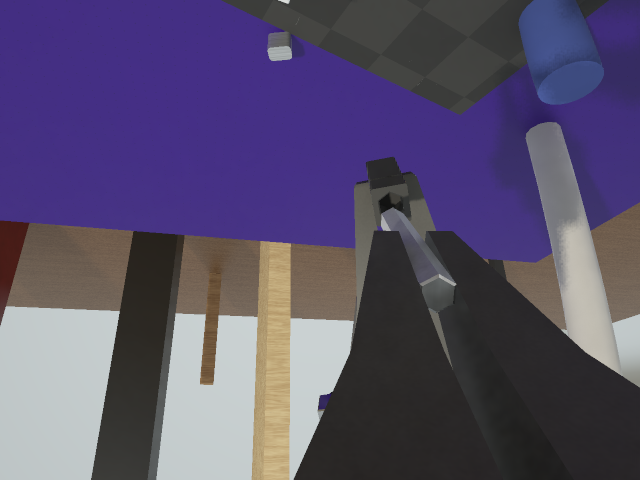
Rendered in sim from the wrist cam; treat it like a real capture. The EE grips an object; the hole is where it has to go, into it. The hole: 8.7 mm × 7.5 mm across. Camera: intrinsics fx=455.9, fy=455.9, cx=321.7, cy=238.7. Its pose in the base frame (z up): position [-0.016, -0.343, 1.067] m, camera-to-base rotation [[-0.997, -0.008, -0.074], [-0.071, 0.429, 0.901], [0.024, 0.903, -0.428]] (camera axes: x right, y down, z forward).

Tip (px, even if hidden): x=392, y=219
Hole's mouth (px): x=391, y=205
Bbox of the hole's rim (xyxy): [379, 193, 403, 217]
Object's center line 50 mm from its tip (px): x=425, y=274
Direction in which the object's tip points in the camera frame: [0.01, -0.27, 0.96]
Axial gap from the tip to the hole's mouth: 9 mm
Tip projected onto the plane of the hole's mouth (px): x=389, y=210
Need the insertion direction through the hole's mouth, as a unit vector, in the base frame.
[-0.11, 0.66, -0.75]
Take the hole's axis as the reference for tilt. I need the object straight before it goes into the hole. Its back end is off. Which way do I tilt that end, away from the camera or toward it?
Away from the camera.
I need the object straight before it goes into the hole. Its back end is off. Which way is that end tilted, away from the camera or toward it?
Toward the camera.
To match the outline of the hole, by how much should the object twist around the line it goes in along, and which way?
Anticlockwise, 12°.
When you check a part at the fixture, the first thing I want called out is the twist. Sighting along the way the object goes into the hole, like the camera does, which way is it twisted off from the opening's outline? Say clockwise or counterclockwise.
clockwise
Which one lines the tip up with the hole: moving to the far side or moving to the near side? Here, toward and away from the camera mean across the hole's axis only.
Near side
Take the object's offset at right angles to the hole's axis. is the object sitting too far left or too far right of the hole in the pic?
too far left
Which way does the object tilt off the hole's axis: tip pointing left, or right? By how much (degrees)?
Left, 4°
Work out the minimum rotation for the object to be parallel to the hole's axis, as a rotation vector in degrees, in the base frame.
[-7, 1, 2]
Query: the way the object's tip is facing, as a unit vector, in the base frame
[-0.08, 0.75, -0.66]
